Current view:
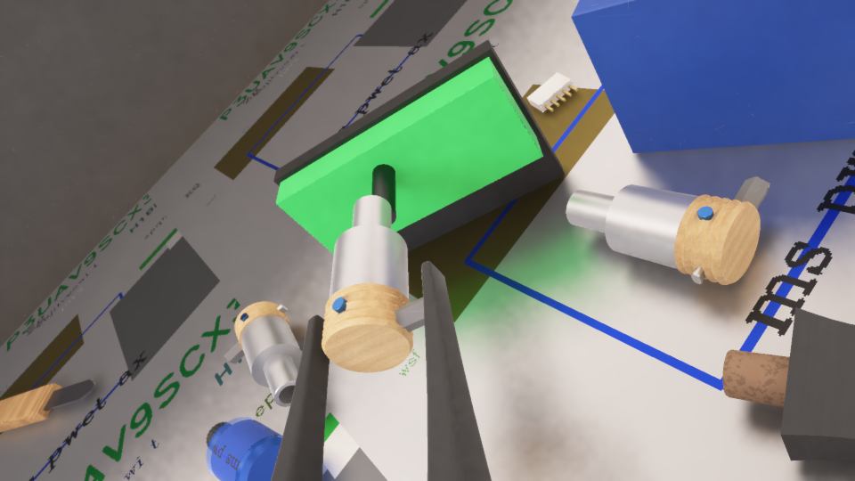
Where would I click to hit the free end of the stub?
(383, 217)

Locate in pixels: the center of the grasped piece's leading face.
(372, 209)

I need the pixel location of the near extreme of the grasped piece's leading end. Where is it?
(372, 194)

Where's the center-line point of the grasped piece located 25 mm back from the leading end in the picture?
(370, 264)

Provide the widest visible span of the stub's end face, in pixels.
25

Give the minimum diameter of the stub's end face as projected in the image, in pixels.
19

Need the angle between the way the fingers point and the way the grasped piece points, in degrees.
0.1

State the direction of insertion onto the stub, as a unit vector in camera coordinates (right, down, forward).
[-0.05, -0.70, 0.71]

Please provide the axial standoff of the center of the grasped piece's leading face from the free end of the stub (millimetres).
0.2

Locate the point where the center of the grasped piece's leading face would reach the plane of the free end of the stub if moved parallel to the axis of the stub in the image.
(372, 208)

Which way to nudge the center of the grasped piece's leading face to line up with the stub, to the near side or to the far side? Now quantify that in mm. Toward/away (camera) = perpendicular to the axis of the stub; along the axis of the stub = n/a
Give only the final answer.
3.6 mm to the far side

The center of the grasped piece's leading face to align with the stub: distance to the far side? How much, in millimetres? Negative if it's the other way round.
+3.6
